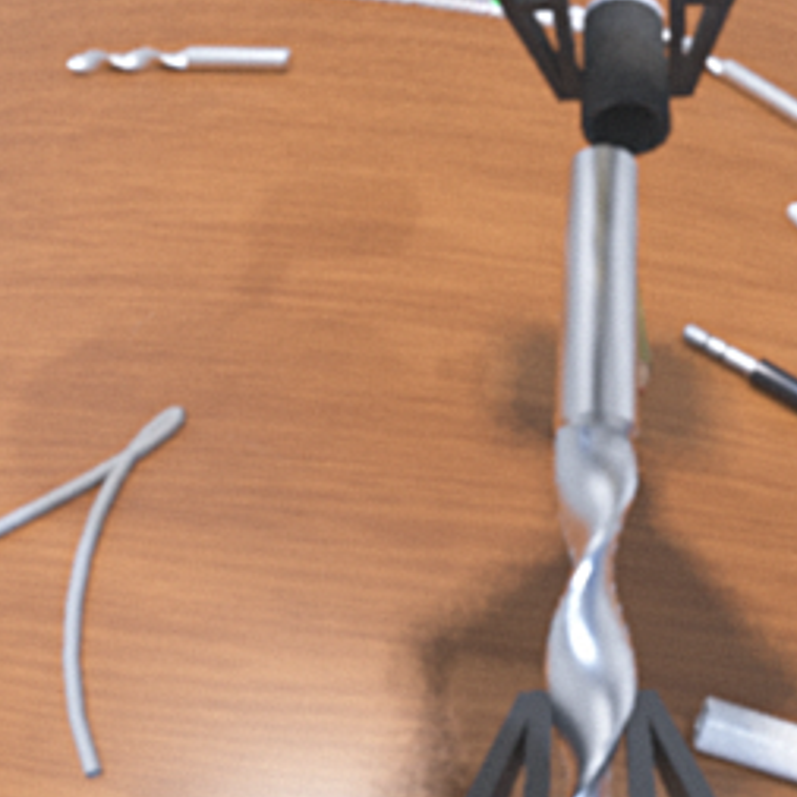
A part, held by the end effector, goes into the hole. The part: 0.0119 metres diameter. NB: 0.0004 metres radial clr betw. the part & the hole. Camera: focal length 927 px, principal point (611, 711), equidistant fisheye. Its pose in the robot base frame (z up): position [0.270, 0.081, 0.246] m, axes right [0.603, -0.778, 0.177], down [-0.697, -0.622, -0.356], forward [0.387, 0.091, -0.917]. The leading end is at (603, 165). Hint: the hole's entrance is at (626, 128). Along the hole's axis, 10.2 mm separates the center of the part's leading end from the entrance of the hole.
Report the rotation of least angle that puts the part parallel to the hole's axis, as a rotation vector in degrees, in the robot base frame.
[0, 0, 2]
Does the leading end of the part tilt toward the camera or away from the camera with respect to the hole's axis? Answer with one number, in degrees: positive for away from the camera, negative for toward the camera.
1
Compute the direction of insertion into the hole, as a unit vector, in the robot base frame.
[0.75, 0.64, 0.18]
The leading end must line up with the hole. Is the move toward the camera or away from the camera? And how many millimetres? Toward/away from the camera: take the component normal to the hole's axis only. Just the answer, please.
away, 0.6 mm
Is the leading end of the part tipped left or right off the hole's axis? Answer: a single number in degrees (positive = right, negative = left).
2
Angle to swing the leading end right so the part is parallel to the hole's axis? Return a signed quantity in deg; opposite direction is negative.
-2
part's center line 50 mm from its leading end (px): (596, 409)
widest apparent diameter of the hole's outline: 71 px
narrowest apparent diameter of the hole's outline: 48 px
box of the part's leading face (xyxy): [575, 147, 630, 184]
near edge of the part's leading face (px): (602, 146)
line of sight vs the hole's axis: 44 deg
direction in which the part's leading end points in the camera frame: [0.01, -0.98, 0.19]
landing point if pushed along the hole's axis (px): (602, 126)
